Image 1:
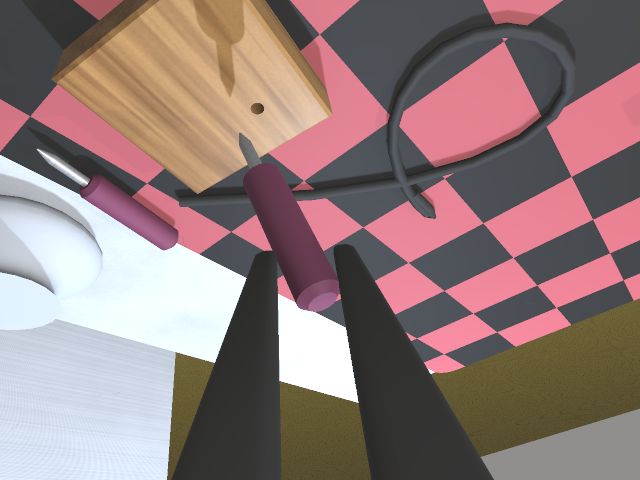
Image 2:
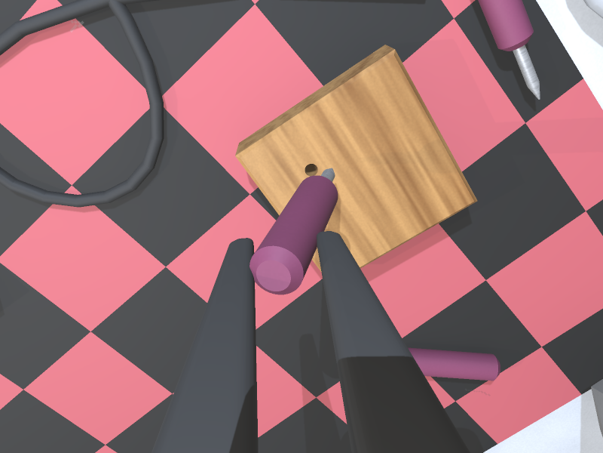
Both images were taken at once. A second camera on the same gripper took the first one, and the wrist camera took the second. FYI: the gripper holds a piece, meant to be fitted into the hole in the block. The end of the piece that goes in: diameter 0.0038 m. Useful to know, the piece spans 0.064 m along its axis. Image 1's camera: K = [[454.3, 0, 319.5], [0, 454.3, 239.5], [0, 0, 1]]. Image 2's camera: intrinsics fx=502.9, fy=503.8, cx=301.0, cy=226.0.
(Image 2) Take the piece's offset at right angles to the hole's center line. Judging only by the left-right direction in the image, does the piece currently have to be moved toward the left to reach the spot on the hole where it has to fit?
Yes
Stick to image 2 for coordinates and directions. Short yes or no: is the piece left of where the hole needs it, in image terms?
No
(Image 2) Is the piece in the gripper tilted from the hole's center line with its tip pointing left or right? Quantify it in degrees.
Right, 15 degrees
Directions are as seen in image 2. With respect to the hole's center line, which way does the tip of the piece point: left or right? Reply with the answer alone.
Right
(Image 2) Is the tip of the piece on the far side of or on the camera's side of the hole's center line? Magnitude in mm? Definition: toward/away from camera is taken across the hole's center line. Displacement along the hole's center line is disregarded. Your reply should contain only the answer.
Camera's side, 2 mm
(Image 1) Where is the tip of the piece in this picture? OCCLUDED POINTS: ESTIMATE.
(239, 133)
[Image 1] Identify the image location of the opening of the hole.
(257, 108)
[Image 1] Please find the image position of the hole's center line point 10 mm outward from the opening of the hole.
(259, 128)
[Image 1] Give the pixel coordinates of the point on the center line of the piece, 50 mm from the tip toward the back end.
(299, 255)
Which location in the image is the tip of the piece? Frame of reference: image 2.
(331, 168)
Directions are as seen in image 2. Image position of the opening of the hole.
(311, 170)
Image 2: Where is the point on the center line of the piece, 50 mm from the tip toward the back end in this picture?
(291, 242)
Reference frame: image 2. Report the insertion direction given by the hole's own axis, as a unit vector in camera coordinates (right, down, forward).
[-0.03, -0.42, 0.91]
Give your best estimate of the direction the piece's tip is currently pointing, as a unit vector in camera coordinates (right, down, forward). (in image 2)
[0.23, -0.42, 0.88]
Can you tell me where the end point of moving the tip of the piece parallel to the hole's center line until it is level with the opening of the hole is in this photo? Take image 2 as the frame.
(329, 161)
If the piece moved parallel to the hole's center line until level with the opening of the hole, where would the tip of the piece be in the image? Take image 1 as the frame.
(239, 117)
